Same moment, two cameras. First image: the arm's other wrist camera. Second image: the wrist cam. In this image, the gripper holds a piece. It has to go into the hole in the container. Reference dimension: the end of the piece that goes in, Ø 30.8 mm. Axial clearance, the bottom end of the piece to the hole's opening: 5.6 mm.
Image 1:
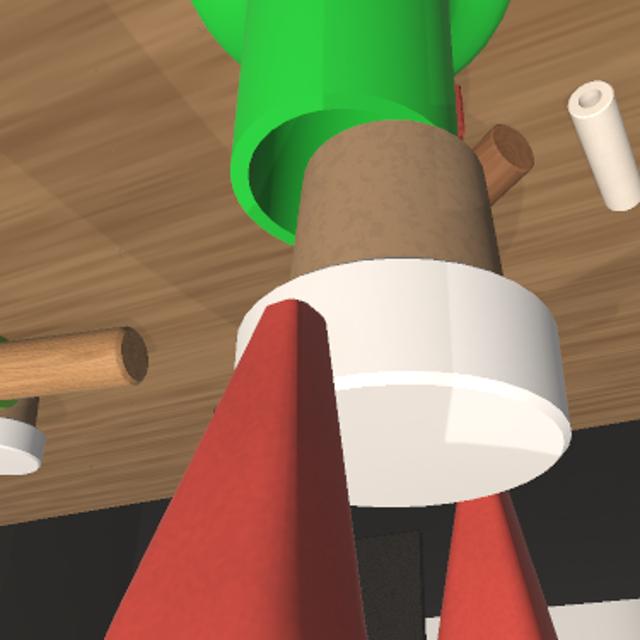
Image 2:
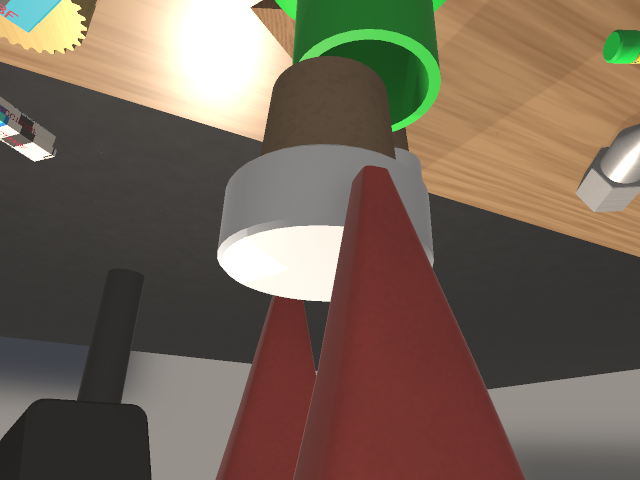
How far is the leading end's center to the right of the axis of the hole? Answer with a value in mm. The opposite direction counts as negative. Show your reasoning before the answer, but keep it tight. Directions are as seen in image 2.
Leading end at (329, 100), hole at (364, 90)
Gap along the axis ≈ 5.6 mm
Pushed straight in, it lands at (329, 83)
Its miss has a component of 34.9 px left
Scale that way ≈ 4.02 px/mm
Offset = 34.9 / 4.02 = 8.7 mm
So: -8.7

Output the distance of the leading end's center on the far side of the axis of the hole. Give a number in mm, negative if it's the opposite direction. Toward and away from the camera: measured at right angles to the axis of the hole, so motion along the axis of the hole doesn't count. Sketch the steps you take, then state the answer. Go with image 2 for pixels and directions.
Image 2: leading end at (329, 100), hole at (364, 90)
Image 1: leading end at (394, 190), hole at (347, 186)
Let g be the gap along the axis, d the offset away from image 2's camera, and s the offset to the right in image 2
s ≈ -8.7 mm
In image 2 it looks 2.0 mm out along the axis: 0.73 g + 0.68 d + 0.03 s = 2.0
In image 1 it looks 0.4 mm out along the axis: 0.74 g - 0.39 d + 0.55 s = 0.4
Solving: g = 5.6 mm, d = -2.7 mm
So: -2.7
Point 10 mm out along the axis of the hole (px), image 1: (346, 235)
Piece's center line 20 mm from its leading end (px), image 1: (397, 300)
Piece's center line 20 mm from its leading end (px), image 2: (327, 170)
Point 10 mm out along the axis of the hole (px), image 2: (365, 122)
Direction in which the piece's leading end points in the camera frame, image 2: [0.03, -0.91, 0.42]
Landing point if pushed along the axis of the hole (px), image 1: (393, 163)
